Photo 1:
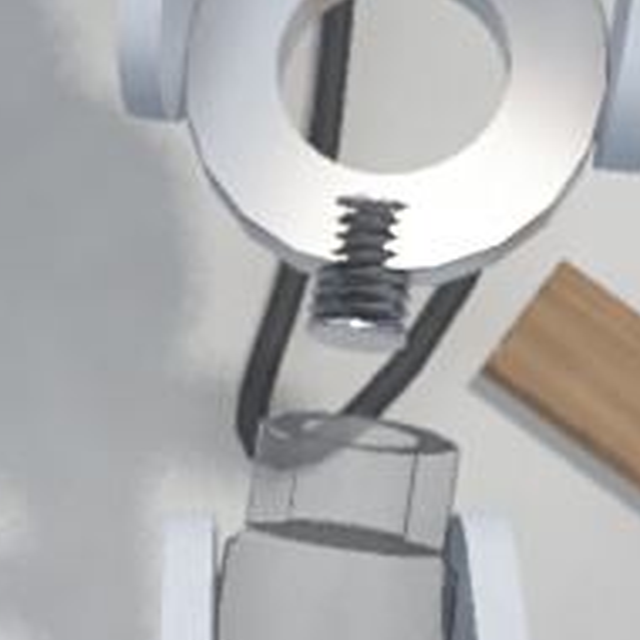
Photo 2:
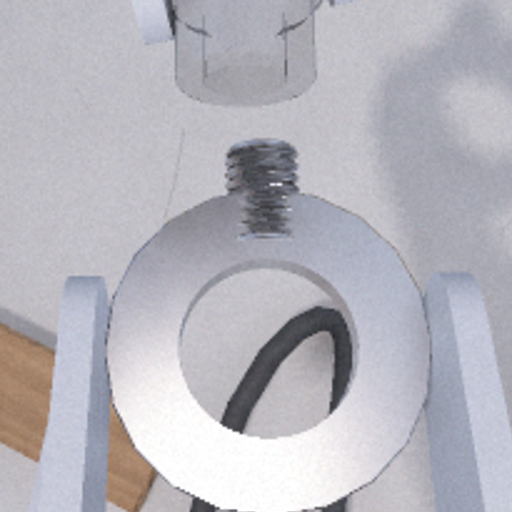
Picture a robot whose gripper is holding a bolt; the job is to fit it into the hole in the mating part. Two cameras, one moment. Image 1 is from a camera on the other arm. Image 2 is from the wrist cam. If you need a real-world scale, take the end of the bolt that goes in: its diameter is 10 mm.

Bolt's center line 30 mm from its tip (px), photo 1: [397, 47]
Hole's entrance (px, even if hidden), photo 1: [360, 434]
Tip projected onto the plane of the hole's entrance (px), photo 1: [341, 433]
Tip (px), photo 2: [261, 150]
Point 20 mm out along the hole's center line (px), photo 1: [390, 231]
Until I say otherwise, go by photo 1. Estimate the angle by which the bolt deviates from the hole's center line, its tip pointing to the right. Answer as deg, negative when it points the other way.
0
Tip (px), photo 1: [355, 340]
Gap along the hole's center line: 9 mm
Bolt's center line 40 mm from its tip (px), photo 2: [270, 455]
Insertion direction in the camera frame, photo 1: [-0.15, 0.98, -0.12]
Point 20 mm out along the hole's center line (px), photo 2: [248, 227]
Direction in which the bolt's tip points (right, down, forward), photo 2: [-0.02, -0.98, 0.20]
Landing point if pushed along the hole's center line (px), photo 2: [259, 85]
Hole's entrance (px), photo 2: [245, 81]
